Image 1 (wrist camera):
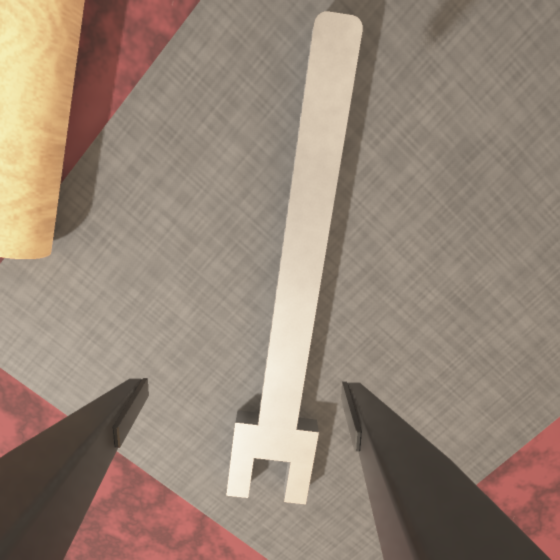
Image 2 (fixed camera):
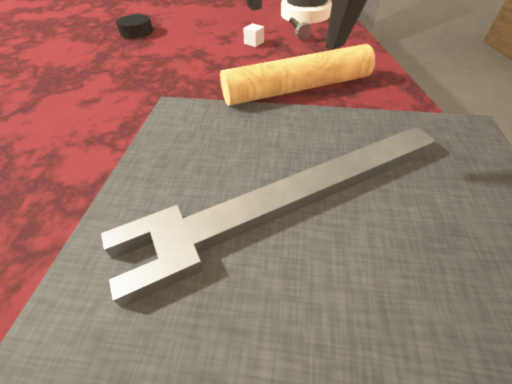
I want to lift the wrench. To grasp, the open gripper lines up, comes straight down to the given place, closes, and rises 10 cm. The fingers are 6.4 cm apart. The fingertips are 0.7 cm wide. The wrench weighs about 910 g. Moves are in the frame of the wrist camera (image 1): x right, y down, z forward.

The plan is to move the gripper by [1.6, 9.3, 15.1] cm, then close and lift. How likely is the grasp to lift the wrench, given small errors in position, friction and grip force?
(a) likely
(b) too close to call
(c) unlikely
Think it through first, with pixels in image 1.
Open fingertips: [239, 469] and [333, 471]
Their height above the table: 0.6 cm
Way in: a finger hits the wrench at [236, 481].
Answer: c
